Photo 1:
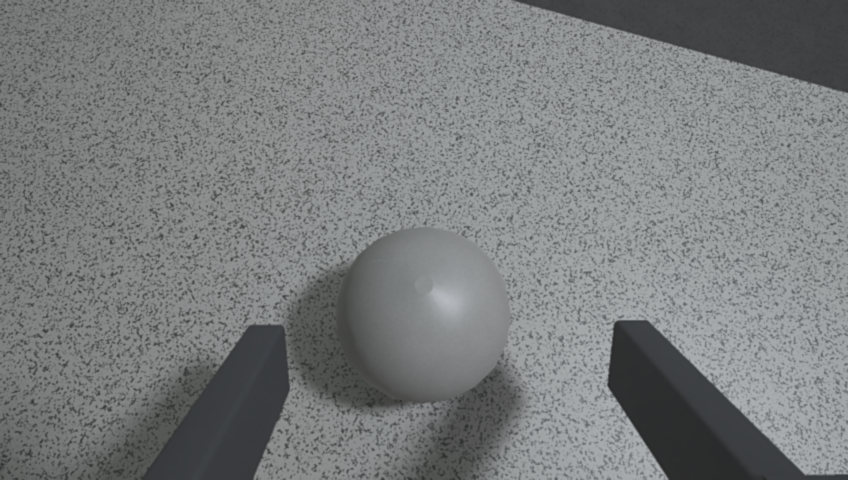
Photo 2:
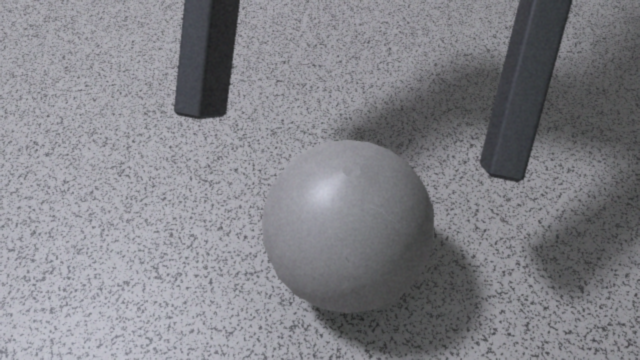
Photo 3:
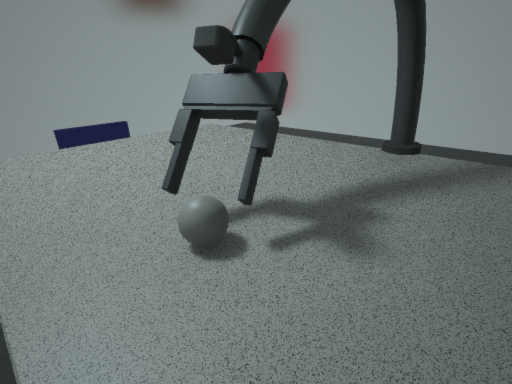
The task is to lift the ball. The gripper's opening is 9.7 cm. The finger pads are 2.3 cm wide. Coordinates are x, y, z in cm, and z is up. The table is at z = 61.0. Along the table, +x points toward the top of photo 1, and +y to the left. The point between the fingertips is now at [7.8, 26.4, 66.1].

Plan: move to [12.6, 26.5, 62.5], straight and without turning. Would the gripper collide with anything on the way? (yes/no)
no
